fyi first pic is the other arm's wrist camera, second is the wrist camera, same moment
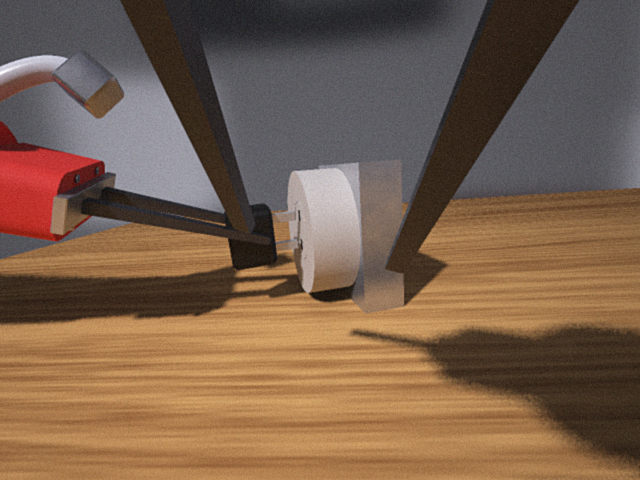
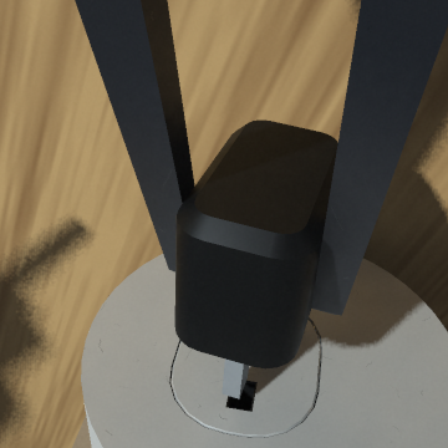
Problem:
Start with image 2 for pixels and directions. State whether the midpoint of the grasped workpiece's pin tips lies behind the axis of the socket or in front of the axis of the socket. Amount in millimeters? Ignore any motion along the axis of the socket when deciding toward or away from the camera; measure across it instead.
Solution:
In front, 0.9 mm
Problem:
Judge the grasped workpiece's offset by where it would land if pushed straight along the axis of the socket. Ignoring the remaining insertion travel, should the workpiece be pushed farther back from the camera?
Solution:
Yes.
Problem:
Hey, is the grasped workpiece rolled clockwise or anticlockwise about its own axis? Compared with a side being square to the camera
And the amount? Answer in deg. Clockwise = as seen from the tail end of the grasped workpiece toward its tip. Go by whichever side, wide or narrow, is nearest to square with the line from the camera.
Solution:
Clockwise, 11°
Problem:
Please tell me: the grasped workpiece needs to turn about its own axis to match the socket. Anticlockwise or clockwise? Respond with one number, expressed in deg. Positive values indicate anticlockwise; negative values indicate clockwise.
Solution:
8
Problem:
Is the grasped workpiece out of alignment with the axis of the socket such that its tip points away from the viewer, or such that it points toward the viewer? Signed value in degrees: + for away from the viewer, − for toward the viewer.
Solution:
-2
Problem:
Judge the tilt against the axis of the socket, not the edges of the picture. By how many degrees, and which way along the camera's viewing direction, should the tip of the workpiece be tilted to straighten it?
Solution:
2° away from the camera
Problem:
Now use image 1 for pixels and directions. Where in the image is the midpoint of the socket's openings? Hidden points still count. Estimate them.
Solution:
[300, 230]
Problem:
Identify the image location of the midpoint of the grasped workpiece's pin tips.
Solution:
[296, 229]
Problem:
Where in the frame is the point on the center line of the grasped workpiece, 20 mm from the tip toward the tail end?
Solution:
[270, 233]
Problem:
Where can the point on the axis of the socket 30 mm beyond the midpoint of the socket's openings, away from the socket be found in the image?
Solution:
[260, 234]
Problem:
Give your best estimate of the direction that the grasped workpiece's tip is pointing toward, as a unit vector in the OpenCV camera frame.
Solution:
[0.96, -0.16, 0.23]
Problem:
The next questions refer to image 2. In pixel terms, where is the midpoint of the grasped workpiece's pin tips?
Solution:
[248, 352]
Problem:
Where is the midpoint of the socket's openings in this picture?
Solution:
[249, 357]
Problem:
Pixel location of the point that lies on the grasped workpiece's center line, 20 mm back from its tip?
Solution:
[256, 289]
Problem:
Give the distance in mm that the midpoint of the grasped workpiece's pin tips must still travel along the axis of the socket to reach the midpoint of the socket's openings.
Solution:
2.9 mm
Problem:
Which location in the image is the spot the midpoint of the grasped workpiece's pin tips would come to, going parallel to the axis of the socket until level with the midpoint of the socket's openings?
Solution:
[247, 360]
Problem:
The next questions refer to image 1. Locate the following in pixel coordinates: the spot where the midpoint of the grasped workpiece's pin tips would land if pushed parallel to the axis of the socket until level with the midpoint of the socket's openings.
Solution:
[300, 229]
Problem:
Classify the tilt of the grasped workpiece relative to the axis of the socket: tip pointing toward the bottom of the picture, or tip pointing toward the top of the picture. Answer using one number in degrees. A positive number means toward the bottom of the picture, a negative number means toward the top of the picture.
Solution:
-2
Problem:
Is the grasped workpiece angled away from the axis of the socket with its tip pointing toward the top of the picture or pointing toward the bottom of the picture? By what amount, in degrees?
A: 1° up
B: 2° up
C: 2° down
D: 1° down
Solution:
B
